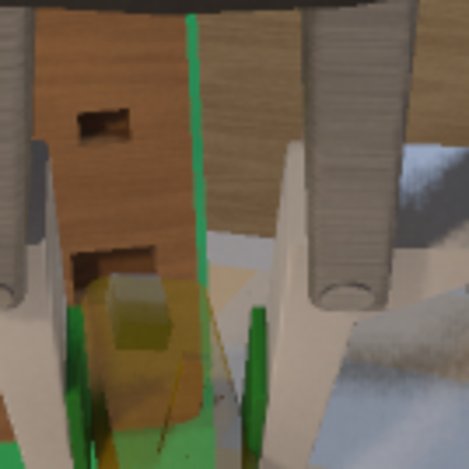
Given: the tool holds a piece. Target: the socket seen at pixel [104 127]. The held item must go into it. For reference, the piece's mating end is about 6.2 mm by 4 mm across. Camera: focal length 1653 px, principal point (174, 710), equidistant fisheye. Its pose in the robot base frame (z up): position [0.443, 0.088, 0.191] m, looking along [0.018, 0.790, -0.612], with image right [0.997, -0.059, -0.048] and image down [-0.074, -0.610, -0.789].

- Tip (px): (132, 286)
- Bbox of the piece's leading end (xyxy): [105, 272, 159, 300]
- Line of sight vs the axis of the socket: 18°
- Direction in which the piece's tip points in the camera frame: [-0.16, -0.79, 0.58]
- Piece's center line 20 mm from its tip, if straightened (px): (151, 354)
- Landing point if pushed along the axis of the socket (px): (109, 205)
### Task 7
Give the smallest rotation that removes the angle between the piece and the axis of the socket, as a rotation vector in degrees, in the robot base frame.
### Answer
[-16, -1, -2]
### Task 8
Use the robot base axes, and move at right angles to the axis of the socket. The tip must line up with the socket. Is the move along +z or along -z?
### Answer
+z
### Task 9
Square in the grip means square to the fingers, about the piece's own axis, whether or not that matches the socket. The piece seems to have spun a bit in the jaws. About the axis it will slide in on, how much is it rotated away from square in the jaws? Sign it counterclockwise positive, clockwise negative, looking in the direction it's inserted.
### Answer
-10°
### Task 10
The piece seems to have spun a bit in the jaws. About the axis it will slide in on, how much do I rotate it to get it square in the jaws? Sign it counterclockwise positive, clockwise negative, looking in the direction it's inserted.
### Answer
10°
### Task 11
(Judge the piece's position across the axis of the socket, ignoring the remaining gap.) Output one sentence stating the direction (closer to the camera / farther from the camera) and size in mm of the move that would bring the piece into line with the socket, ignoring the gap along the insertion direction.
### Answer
Move it 11.3 mm closer to the camera.
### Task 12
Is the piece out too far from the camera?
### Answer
Yes
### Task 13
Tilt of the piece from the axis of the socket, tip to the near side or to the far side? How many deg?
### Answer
16° to the near side
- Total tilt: 16°
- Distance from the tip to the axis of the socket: 11.5 mm
